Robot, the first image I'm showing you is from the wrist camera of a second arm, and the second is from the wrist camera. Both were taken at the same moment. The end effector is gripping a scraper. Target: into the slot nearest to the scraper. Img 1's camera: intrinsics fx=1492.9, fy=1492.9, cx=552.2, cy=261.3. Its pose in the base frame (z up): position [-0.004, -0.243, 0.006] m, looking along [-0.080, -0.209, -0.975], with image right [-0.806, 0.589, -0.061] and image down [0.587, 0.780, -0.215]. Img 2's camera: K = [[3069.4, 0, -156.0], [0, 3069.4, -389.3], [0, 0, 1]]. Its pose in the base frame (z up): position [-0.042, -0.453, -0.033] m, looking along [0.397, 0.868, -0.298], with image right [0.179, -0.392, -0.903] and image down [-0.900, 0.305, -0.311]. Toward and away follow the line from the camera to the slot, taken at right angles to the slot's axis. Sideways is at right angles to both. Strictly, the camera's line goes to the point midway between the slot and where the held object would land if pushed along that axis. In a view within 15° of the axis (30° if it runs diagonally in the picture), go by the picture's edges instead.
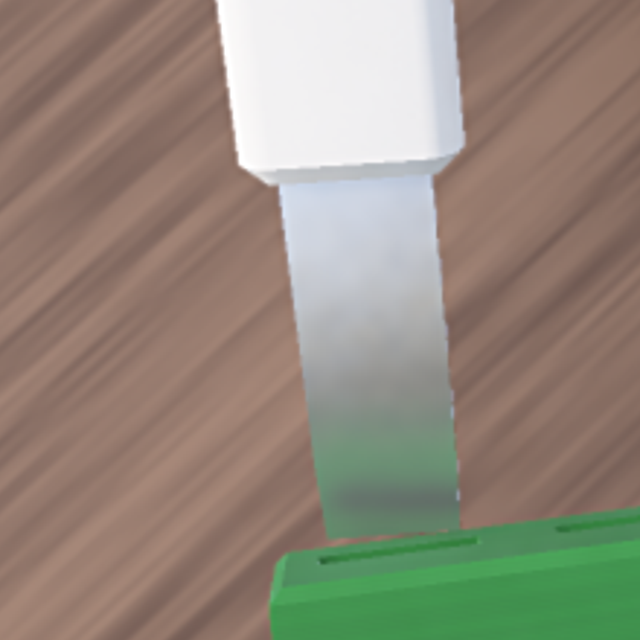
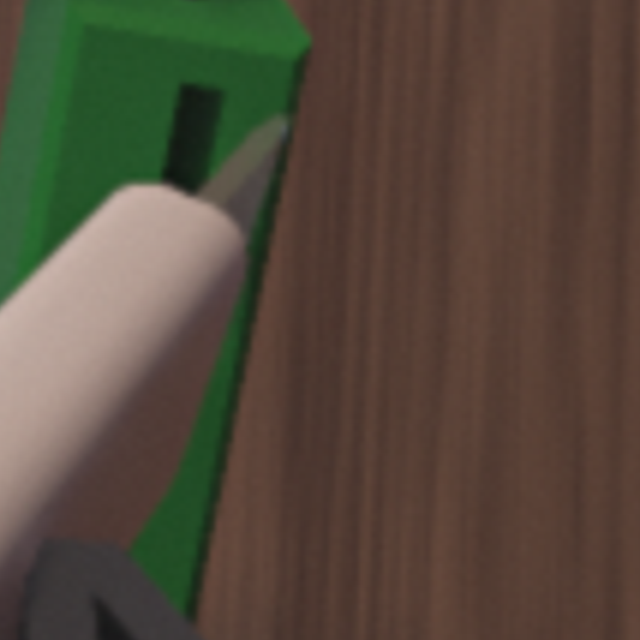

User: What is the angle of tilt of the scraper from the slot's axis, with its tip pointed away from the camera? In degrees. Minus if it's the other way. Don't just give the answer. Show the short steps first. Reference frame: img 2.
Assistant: Tip at (256, 198)
50 mm back along its center line: (91, 402)
If it were straight, that would be at (397, 482)
The difference has a component of 176.2 px nearer to the camera
At about 17.28 px/mm, that's 176.2 / 17.28 = 10.2 mm
Its rear end leans asin(10.2 / 50) = 12° that way, so its tip points further from the camera
=> 12
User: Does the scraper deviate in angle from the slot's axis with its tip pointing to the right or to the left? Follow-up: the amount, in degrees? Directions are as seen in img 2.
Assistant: right, 16°
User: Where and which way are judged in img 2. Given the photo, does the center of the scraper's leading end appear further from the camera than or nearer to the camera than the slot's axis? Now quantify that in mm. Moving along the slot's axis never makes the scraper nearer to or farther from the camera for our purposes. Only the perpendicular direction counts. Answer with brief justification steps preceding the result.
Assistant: Img 2: tip at (256, 198), slot at (183, 185)
Img 1: tip at (394, 532), slot at (399, 550)
Let g be the gap along the axis, d the offset away from img 2's camera, and s the offset to the right in img 2
s ≈ 4.3 mm
In img 2 it looks 2.8 mm out along the axis: 0.33 g + 0.94 d - 0.03 s = 2.8
In img 1 it looks 1.7 mm out along the axis: 0.98 g + 0.12 d + 0.16 s = 1.7
Solving: g = 0.7 mm, d = 2.9 mm
=> further, 2.9 mm
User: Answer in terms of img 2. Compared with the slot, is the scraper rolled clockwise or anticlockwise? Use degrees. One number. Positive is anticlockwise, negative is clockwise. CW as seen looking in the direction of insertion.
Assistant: -8
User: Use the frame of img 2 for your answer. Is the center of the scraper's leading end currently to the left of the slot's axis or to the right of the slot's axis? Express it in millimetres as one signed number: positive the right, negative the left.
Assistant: 4.3
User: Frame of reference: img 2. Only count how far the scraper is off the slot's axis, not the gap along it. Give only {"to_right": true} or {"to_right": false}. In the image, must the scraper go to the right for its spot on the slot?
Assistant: {"to_right": false}
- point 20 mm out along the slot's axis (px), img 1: (377, 335)
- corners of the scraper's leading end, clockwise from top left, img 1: (328, 534), (460, 525), (460, 530), (327, 539)
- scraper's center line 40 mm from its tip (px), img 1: (350, 129)
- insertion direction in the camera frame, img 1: [0.10, 0.99, 0.02]
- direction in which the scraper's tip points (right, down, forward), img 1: [0.06, 0.93, 0.35]
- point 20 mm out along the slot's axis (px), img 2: (223, 280)
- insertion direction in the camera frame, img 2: [-0.02, -0.12, 0.99]
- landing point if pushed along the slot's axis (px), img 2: (254, 194)
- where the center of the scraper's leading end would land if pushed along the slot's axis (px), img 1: (395, 540)
